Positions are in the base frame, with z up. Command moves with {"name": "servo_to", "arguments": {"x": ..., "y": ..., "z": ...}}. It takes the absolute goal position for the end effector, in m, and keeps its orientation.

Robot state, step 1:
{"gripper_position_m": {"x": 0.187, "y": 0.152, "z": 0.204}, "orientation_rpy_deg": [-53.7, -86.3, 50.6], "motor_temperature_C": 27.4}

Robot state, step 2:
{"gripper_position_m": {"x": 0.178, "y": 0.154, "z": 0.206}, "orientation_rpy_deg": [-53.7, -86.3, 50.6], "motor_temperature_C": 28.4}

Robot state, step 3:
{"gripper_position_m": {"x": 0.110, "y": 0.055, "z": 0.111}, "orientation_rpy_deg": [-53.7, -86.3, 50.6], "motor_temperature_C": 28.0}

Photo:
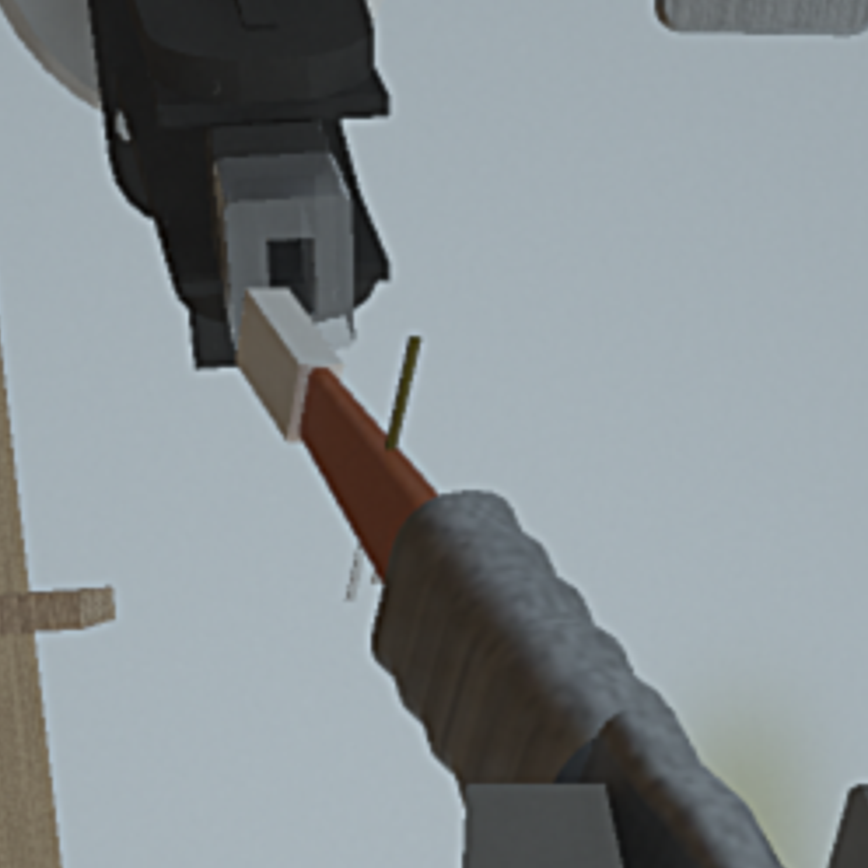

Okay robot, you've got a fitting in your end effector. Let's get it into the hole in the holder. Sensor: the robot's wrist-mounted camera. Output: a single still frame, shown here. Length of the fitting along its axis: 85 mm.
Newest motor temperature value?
28.0 C
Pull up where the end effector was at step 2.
{"x": 0.178, "y": 0.154, "z": 0.206}
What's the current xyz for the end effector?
{"x": 0.110, "y": 0.055, "z": 0.111}
